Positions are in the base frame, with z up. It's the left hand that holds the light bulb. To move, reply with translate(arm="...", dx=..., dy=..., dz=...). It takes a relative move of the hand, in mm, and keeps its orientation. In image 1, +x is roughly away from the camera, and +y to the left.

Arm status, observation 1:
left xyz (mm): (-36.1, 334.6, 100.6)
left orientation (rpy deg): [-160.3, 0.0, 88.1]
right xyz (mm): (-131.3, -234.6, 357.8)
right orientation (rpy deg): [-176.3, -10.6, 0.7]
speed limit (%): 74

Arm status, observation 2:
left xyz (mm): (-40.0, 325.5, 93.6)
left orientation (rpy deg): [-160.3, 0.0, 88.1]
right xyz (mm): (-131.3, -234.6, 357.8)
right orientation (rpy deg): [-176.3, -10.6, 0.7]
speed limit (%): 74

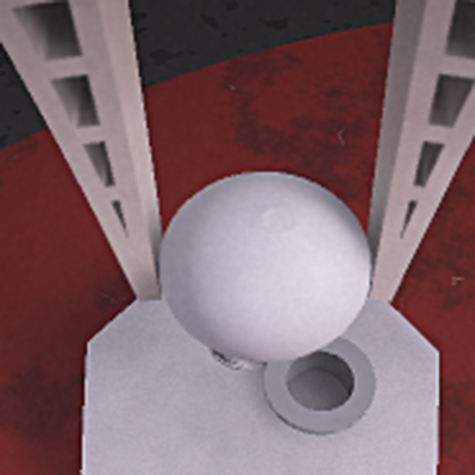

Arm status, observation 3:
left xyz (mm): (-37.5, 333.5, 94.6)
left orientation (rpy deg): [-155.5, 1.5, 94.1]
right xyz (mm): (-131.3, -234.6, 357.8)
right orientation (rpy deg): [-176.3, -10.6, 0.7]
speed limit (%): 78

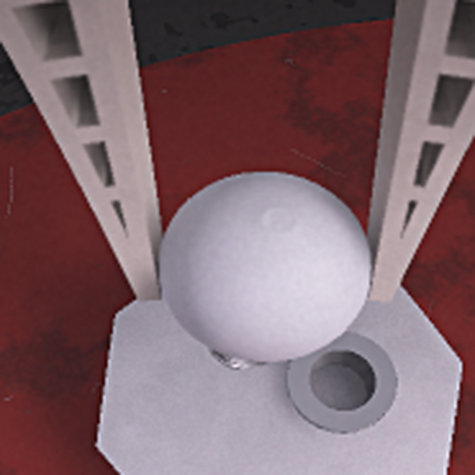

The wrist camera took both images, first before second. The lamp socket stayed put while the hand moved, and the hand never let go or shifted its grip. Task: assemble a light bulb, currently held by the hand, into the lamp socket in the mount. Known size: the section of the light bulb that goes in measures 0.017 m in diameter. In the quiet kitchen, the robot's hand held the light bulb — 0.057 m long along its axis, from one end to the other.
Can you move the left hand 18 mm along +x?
translate(arm="left", dx=18.0, dy=0.0, dz=0.0)
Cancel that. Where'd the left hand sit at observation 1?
(-36.1, 334.6, 100.6)
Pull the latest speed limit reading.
78%
